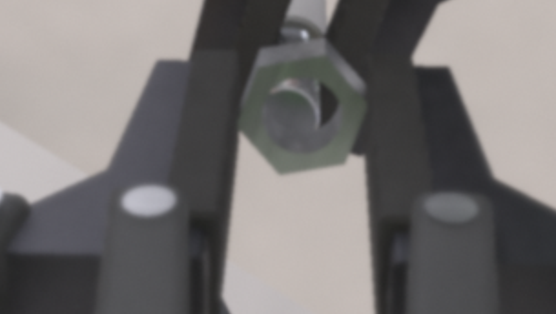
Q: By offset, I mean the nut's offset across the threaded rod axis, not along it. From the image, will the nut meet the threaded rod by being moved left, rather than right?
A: Yes
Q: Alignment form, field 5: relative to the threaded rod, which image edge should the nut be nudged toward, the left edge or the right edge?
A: Left edge
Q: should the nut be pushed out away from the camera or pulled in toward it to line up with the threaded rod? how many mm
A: pushed out away from the camera, 3.6 mm
